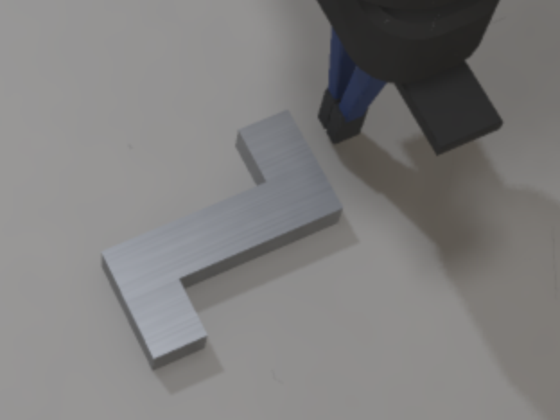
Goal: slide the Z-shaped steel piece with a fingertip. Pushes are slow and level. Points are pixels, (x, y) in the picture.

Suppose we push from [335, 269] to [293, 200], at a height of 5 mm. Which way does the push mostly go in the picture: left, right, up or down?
up

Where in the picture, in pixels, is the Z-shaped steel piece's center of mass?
[221, 237]

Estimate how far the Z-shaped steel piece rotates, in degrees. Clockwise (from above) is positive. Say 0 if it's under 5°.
-19
